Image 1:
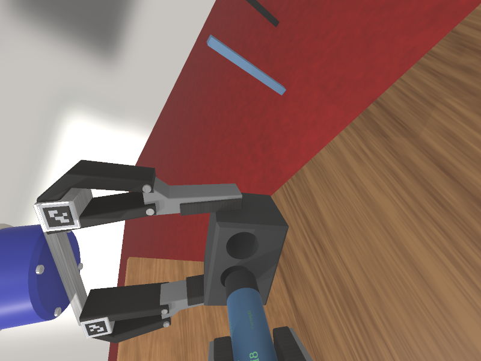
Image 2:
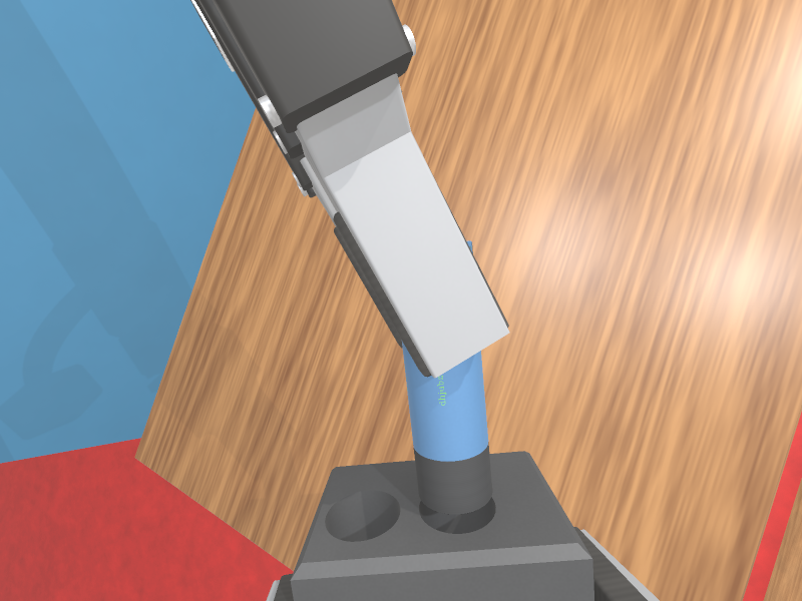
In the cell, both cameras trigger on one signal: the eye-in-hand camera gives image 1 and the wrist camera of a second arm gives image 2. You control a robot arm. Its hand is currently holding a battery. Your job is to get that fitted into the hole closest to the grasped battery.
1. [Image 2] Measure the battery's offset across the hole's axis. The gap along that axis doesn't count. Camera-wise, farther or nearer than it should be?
Farther
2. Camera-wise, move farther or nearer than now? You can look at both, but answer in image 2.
Nearer
